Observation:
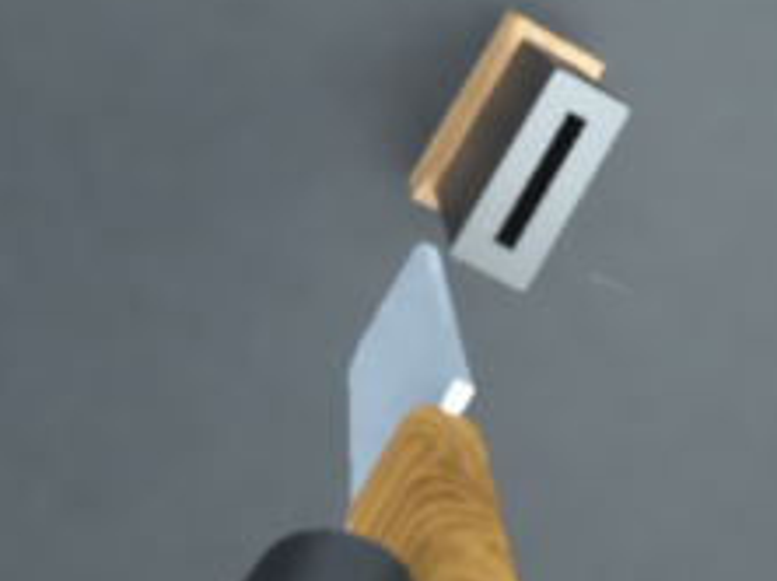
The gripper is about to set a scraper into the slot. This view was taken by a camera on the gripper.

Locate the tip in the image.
(391, 295)
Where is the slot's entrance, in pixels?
(540, 180)
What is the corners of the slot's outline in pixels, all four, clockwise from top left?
(568, 109), (588, 121), (512, 251), (492, 241)
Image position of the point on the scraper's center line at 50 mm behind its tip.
(404, 403)
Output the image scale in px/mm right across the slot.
6.9
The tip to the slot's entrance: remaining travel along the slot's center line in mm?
Unclear when looking along the axis: roughly 0 to 22 mm. A look from the side would settle it.
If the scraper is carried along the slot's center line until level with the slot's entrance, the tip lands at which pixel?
(390, 291)
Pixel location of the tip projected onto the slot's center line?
(542, 184)
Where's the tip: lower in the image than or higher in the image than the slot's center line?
lower
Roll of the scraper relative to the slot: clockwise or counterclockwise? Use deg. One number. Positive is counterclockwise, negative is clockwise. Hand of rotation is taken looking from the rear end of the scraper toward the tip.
0
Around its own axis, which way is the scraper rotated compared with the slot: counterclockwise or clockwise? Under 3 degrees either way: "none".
none
